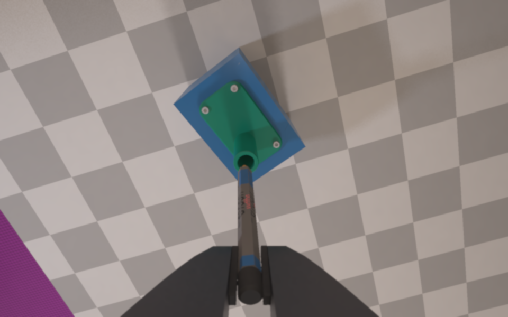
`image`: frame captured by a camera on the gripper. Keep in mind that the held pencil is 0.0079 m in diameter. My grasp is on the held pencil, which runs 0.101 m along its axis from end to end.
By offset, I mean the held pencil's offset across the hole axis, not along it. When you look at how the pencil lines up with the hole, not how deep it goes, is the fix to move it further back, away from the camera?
Yes
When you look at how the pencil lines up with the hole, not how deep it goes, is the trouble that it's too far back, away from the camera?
No
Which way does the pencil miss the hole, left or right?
left
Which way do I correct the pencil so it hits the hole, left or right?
right
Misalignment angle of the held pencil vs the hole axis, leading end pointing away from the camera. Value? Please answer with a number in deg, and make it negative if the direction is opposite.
0.0
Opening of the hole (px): (246, 162)
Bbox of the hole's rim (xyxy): [237, 154, 254, 170]
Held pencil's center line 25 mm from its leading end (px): (245, 184)
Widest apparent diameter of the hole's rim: 17 px
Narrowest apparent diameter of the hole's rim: 16 px
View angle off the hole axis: 22.6°
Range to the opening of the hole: 19.7 cm
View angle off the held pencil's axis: 23.1°
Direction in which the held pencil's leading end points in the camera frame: [-0.05, -0.37, 0.93]
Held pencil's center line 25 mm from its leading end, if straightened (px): (245, 184)
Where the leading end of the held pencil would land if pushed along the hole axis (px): (244, 161)
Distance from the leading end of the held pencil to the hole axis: 0.0016 m
